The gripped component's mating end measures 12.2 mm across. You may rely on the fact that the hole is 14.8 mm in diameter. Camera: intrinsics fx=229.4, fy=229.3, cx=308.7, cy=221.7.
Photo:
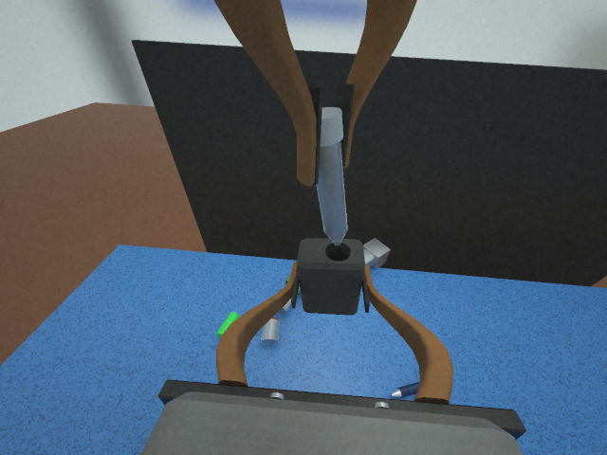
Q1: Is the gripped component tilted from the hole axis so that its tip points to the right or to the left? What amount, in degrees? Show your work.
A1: Tip at (337, 243)
50 mm back along its center line: (326, 158)
If it were straight, that would be at (341, 157)
The difference has a component of 14.3 px to the left
At about 2.46 px/mm, that's 14.3 / 2.46 = 5.8 mm
Its back end leans asin(5.8 / 50) = 7° that way, so its tip points to the right
Final answer: 7° right
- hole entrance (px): (337, 251)
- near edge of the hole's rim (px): (337, 261)
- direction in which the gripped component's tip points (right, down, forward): [0.17, 0.76, 0.63]
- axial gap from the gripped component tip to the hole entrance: 8.1 mm
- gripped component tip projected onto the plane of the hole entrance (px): (337, 253)
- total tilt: 7°
